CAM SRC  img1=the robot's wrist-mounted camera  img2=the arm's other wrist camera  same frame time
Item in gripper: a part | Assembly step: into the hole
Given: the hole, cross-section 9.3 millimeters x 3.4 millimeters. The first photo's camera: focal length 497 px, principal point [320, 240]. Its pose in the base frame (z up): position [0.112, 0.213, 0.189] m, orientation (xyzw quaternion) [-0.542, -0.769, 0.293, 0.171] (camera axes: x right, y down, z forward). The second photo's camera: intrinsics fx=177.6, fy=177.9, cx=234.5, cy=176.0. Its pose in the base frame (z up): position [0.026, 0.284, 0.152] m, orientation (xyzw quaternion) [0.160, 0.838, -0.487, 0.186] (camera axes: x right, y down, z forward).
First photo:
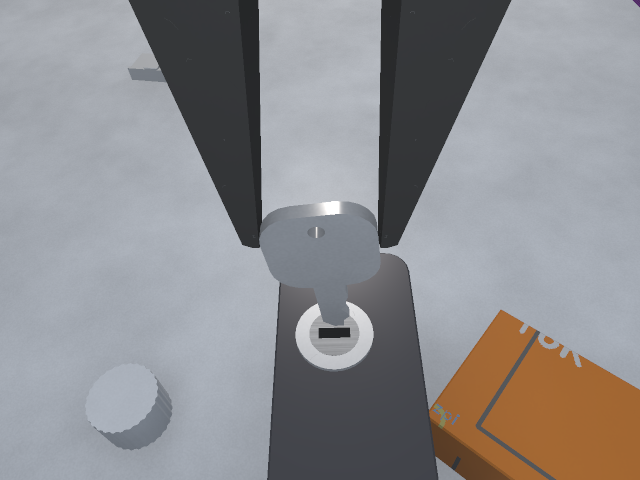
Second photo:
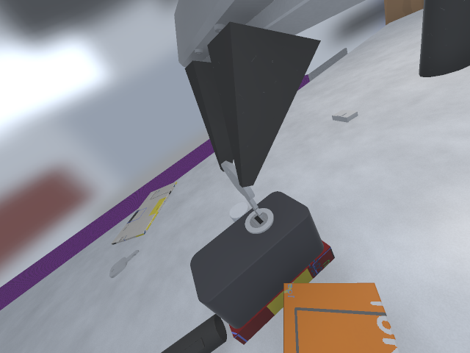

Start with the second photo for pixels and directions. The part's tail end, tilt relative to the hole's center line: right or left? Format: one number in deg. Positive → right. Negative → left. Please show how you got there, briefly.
Tip at [261, 216]
30 mm back along its center line: [241, 186]
If it were straight, that would be at [243, 187]
The difference has a component of 1.2 px left
At about 1.5 px/mm, that's 1.2 / 1.5 = 0.8 mm
Its tail end leans asin(0.8 / 30) = 2° that way, so its tip points right
Final answer: -2

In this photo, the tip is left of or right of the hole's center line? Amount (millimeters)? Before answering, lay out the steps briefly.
Tip at [261, 216], hole at [258, 219]
Gap along the axis ≈ 1.9 mm
Pushed straight in, it lands at [262, 218]
Its miss has a component of 3.9 px right
Scale that way ≈ 1.34 px/mm
Offset = 3.9 / 1.34 = 2.9 mm
Final answer: 2.9 mm right

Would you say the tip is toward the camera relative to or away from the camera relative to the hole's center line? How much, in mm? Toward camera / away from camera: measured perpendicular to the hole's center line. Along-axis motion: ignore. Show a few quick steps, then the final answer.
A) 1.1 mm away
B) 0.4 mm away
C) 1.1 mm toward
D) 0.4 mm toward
The second photo: tip at [261, 216], hole at [258, 219]
The first photo: tip at [339, 321], hole at [334, 332]
Let g be the gap along the axis, d the offset away from the second photo's camera, and s the offset to the right in the second photo
s ≈ 2.9 mm
In the second photo it looks 0.6 mm out along the axis: 0.73 g + 0.68 d - 0.01 s = 0.6
In the first photo it looks 1.7 mm across the axis (right is positive): -0.97 d + 0.22 s = 1.7
Solving: g = 1.9 mm, d = -1.1 mm
Final answer: C

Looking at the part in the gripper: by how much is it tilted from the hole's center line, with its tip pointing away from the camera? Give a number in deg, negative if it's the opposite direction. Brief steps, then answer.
Tip at [261, 216]
30 mm back along its center line: [241, 186]
If it were straight, that would be at [243, 187]
The difference has a component of 2.1 px away from the camera
At about 0.78 px/mm, that's 2.1 / 0.78 = 2.7 mm
Its tail end leans asin(2.7 / 30) = 5° that way, so its tip points toward the camera
Final answer: -5

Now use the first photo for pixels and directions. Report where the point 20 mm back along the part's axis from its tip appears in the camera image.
[330, 283]

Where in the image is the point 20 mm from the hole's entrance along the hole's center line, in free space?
[331, 295]

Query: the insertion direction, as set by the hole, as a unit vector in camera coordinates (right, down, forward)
[0.06, 0.64, 0.77]

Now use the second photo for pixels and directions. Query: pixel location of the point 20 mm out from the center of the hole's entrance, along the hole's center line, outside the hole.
[247, 201]

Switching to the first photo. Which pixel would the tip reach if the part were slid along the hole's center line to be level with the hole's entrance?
[339, 324]

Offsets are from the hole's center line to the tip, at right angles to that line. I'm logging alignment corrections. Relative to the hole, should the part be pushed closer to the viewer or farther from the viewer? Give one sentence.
It should be pushed closer to the viewer.

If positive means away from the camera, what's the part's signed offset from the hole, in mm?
+2.6 mm
